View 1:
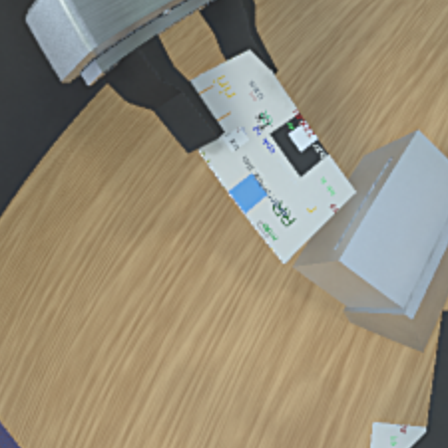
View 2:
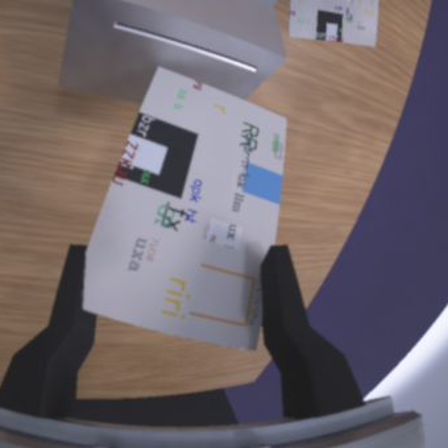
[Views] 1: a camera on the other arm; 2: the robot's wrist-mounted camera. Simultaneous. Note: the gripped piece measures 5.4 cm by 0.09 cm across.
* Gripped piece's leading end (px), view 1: (322, 225)
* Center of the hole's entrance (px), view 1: (364, 200)
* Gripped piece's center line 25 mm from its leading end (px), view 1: (288, 181)
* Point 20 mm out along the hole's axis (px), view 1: (332, 171)
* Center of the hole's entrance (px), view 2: (191, 46)
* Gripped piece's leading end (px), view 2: (225, 92)
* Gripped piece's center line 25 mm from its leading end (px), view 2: (213, 146)
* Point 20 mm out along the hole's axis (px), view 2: (191, 91)
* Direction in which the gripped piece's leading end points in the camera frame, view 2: [0.23, -0.83, 0.50]
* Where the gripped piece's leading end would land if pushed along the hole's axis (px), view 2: (224, 77)
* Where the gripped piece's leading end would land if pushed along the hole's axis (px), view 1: (334, 235)
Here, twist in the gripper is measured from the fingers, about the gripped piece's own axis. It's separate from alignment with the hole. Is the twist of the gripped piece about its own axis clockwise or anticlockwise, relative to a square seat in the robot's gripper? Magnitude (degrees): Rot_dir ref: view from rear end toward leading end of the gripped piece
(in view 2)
15.7° clockwise
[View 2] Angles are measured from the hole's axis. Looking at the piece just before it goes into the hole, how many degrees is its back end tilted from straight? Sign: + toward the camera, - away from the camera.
+6.6°
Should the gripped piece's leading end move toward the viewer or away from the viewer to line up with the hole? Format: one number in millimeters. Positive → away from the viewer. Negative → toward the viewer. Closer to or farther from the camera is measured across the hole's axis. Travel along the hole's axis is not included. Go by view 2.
-17.9
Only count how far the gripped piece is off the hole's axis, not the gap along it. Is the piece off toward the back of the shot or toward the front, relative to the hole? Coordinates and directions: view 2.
Toward the back
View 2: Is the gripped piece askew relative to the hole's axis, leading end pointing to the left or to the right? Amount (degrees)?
12.2° right
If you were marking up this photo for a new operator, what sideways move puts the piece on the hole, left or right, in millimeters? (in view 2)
Left, 11.6 mm
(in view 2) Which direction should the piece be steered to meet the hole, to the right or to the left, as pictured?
It should be steered to the left.
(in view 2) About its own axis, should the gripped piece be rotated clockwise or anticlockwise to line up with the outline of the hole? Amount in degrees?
7.6° clockwise
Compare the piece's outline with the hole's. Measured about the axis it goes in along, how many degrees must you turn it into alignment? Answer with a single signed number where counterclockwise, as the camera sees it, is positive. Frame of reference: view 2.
-7.6 degrees
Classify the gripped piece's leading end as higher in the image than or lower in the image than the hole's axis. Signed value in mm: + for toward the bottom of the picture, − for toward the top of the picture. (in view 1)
21.3
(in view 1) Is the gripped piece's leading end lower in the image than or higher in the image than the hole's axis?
Lower
